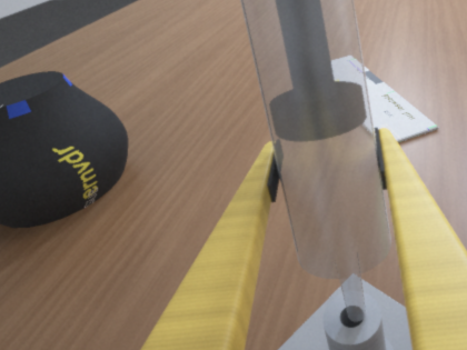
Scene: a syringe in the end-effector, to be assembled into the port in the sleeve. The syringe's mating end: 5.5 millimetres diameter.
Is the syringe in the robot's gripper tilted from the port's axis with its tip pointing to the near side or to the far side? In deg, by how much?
10° to the near side
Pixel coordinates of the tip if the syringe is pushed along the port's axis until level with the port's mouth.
(357, 315)
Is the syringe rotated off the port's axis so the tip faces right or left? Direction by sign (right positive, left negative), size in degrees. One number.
0
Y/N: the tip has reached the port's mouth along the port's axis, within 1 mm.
Yes
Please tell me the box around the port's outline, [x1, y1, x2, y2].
[339, 305, 364, 327]
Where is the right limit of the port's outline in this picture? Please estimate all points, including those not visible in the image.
(363, 313)
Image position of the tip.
(357, 314)
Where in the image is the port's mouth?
(351, 316)
